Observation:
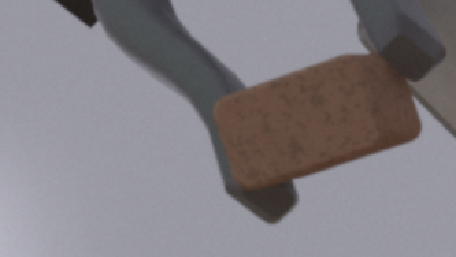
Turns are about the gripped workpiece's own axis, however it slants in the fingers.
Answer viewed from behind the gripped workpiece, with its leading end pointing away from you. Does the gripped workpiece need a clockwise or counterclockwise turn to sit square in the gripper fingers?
clockwise
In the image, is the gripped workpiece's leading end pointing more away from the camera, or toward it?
toward
